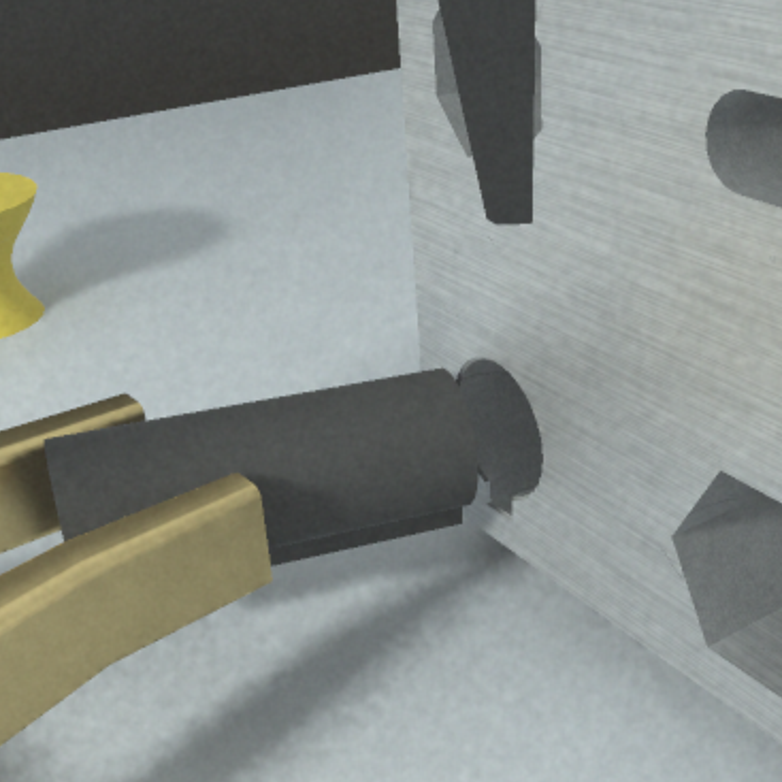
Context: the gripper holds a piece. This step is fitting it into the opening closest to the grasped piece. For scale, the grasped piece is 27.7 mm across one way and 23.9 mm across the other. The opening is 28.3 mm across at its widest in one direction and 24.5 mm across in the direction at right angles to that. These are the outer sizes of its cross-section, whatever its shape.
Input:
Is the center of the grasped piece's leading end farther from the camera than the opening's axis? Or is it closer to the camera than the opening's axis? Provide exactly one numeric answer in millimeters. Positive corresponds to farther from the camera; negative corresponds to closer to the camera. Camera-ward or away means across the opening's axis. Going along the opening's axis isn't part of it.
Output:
4
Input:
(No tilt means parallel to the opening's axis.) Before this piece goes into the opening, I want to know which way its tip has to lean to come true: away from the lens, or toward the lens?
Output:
Away from the lens
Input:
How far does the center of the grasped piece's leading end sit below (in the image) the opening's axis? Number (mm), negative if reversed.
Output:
-1
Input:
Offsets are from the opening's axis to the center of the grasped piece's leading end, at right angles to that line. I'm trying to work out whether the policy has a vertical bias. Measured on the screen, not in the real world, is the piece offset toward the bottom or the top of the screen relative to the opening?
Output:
Top
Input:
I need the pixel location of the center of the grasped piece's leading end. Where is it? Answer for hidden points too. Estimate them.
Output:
(453, 437)
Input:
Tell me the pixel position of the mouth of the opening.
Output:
(496, 429)
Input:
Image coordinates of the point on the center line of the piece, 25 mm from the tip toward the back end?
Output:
(309, 465)
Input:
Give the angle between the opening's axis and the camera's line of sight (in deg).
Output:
59.2
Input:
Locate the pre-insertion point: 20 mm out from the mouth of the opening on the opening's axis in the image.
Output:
(397, 466)
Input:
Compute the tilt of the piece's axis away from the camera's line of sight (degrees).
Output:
73.7
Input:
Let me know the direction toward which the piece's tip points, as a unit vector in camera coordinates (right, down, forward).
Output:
[0.93, -0.20, 0.32]
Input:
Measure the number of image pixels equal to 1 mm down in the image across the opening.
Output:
5.9
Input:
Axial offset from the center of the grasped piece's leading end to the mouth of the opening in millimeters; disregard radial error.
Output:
6 mm
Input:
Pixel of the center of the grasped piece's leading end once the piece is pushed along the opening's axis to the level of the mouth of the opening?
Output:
(482, 426)
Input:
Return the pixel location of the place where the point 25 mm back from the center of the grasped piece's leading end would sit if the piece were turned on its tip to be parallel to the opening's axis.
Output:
(324, 483)
